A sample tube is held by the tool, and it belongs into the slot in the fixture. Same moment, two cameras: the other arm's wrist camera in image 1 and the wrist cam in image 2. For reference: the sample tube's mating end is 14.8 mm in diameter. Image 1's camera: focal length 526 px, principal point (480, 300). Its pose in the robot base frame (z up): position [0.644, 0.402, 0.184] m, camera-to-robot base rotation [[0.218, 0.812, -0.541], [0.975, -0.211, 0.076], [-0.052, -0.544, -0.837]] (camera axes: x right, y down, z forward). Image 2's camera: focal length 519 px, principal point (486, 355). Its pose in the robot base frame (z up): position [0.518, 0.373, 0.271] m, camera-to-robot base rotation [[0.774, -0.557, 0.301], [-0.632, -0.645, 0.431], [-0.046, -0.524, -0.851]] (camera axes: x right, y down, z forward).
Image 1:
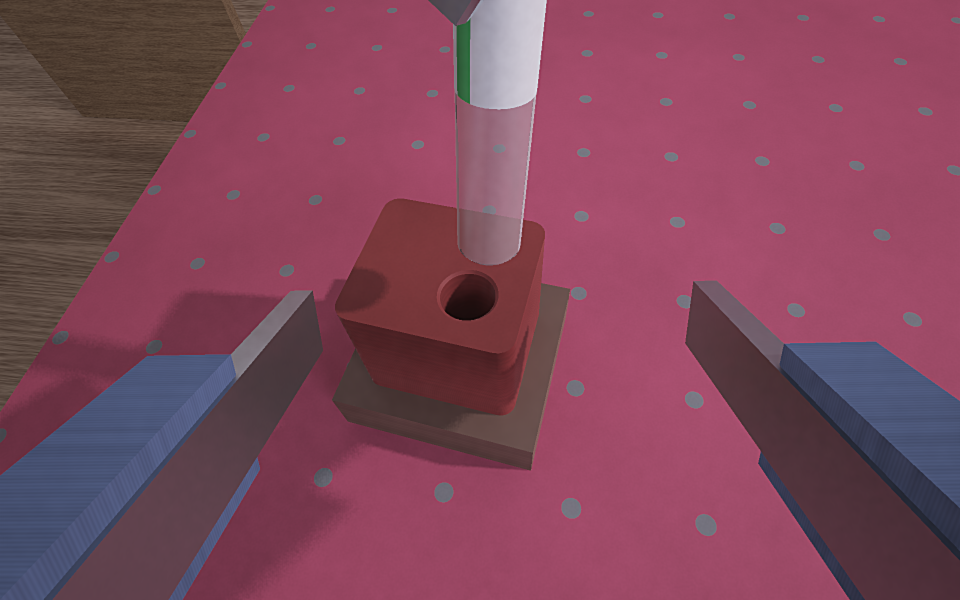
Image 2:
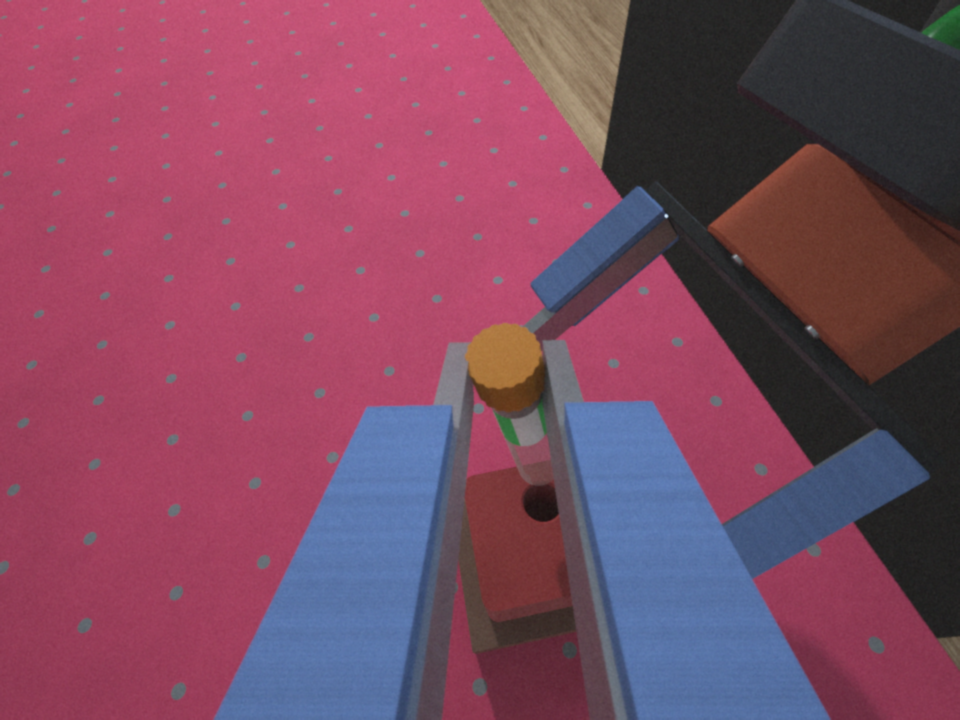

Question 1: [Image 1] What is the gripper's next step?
Tilt the sample tube's rear end 5° to the left and 7° toward the viewer, pivoting on its leading end. Move the sample tube 6.6 mm to the left and 1.6 mm away from the viewer. Then push it straight in.
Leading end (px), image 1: (488, 245)
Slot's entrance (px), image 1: (467, 294)
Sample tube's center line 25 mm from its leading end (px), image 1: (492, 154)
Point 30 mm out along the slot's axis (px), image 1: (458, 221)
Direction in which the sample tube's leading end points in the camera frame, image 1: [-0.02, 0.65, 0.76]
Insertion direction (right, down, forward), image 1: [0.05, 0.54, 0.84]
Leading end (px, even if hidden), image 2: (538, 466)
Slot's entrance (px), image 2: (542, 501)
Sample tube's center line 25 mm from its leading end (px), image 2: (530, 440)
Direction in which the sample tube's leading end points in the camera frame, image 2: [0.19, 0.52, 0.83]
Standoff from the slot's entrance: 22.6 mm
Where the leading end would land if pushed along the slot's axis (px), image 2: (536, 485)
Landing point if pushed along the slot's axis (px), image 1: (491, 297)
